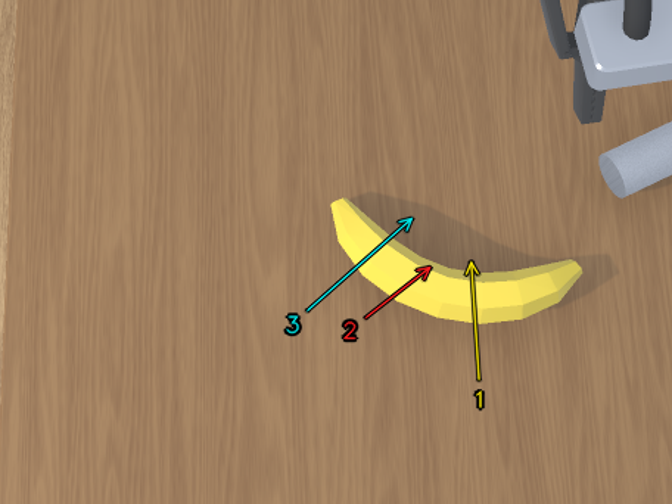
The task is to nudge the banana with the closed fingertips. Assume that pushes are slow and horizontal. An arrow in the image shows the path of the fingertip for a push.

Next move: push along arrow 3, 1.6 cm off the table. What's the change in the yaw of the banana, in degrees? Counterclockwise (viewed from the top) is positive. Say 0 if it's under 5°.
-34
